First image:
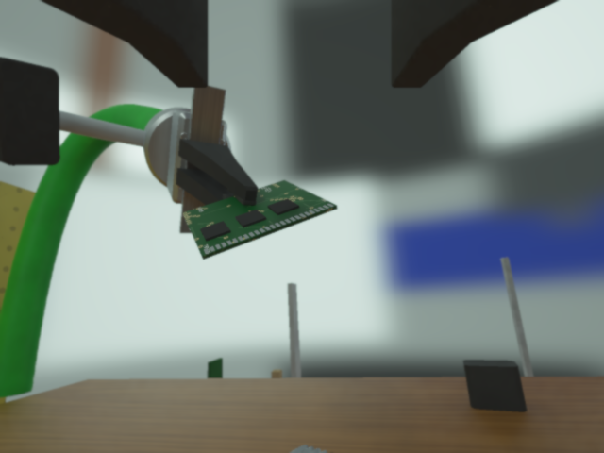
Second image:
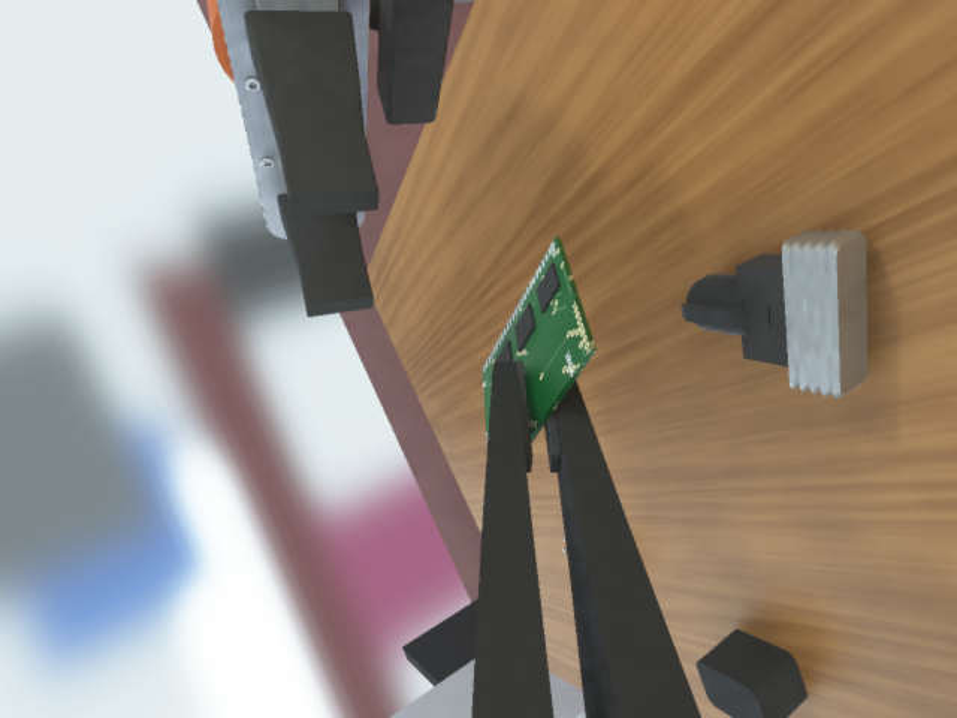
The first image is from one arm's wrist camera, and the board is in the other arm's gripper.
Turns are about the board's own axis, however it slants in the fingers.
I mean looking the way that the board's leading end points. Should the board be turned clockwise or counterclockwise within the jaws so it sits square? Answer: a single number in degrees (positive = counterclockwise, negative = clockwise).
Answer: 23
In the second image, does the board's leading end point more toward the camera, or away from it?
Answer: Away
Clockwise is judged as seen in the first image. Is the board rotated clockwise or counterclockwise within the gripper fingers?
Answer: Counterclockwise
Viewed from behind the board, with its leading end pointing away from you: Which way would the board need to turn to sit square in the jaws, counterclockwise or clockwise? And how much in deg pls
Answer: Counterclockwise, 23°
